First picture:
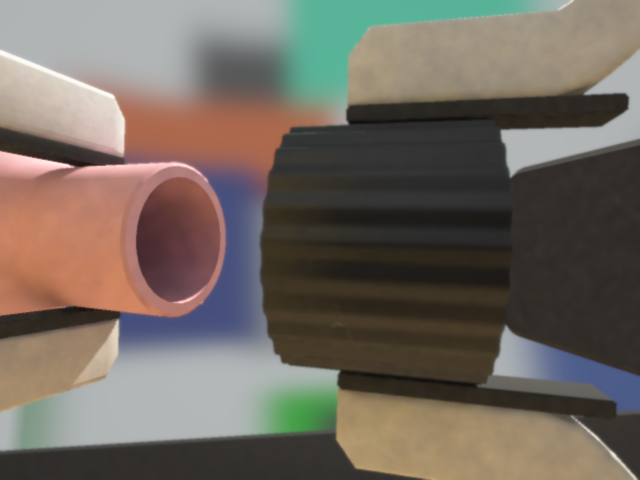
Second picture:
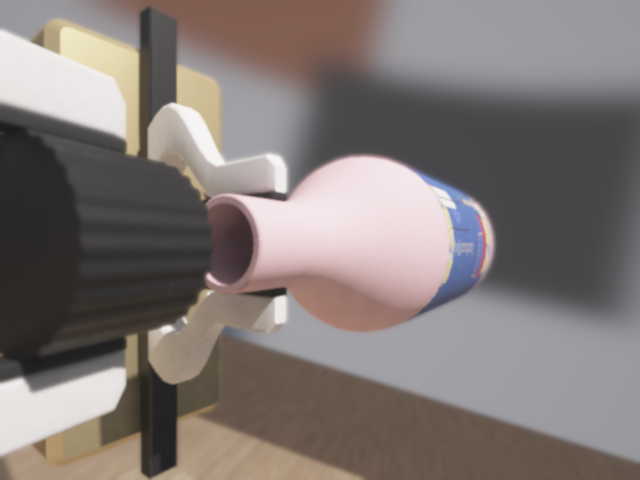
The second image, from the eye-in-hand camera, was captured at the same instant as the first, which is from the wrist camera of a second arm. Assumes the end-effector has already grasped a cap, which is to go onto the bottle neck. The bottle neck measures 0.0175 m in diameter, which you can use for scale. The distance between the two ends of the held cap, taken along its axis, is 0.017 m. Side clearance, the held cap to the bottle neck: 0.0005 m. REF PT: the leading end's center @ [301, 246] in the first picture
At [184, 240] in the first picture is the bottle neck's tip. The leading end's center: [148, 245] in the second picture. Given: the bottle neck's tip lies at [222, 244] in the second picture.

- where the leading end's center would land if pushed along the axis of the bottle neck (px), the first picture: [186, 242]
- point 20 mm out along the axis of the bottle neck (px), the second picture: [107, 243]
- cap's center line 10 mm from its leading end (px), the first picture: [400, 249]
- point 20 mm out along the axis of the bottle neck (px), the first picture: [353, 246]
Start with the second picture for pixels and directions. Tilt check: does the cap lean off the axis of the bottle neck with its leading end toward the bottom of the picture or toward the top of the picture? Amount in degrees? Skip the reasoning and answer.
0 degrees
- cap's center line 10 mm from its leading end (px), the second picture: [78, 244]
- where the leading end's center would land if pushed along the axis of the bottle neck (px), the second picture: [224, 245]
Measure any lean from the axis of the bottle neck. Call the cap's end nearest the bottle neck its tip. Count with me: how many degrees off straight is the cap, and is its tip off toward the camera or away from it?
7 degrees, away from the camera.
